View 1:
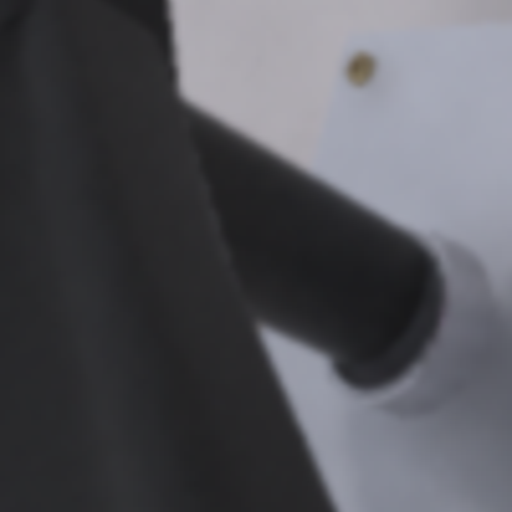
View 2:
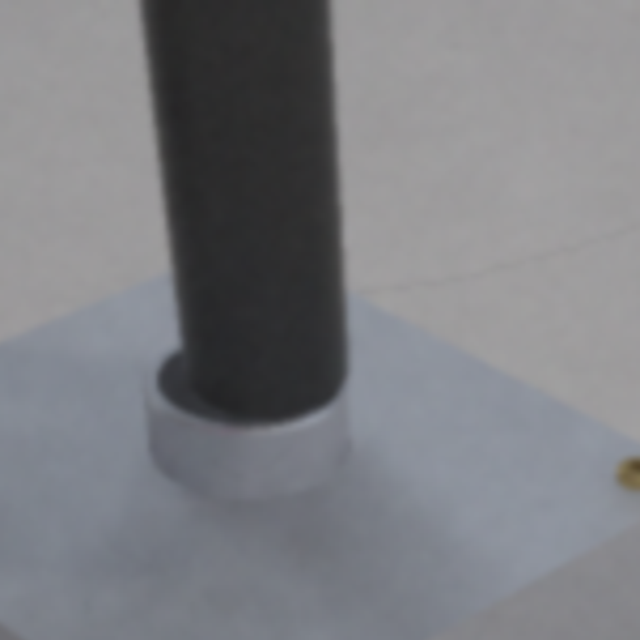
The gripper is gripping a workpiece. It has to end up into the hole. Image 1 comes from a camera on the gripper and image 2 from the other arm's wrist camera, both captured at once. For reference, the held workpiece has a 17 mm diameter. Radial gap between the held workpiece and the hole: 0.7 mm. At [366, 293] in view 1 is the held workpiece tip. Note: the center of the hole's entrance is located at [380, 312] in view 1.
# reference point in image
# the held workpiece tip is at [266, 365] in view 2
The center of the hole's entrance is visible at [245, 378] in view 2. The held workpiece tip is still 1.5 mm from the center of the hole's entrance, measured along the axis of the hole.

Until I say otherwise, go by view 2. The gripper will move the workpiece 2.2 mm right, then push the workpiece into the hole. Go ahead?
No. That move goes the wrong way. Tilt the workpiece's rear end 8° farther from the camera, pivoting on its tip. Move the workpiece 2.2 mm left. Then guide it straight in.
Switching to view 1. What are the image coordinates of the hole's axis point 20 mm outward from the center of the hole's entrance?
[244, 263]
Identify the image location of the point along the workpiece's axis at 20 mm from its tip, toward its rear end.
[247, 229]
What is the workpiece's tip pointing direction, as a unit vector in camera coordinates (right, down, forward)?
[0.77, 0.43, 0.48]
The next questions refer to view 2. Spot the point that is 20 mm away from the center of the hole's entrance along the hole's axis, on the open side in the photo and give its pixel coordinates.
[232, 179]
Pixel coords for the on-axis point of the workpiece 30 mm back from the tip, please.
[241, 74]
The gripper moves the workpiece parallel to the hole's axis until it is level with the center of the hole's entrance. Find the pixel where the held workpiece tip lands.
[267, 378]
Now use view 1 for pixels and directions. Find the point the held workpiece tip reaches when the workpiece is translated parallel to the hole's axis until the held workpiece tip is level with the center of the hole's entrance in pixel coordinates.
[375, 296]
